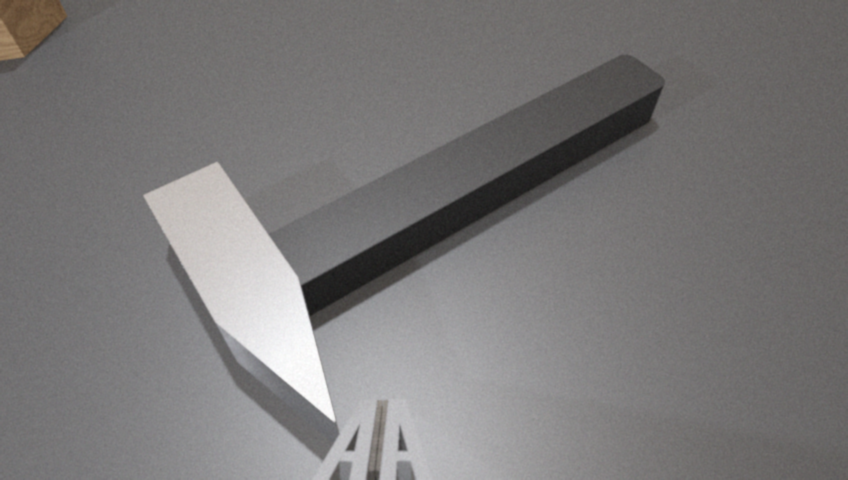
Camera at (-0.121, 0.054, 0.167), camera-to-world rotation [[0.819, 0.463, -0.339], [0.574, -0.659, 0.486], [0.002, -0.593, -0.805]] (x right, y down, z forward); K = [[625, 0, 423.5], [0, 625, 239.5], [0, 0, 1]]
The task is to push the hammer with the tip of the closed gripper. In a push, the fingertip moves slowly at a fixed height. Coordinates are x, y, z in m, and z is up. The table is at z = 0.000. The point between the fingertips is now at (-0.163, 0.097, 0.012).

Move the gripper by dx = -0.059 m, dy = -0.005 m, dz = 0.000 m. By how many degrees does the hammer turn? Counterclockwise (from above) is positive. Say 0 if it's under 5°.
-44

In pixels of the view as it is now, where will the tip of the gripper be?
(206, 309)

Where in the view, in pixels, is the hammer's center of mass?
(270, 270)

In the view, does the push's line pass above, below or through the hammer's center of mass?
Below it

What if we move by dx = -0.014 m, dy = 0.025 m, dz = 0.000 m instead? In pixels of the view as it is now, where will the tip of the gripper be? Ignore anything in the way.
(398, 314)
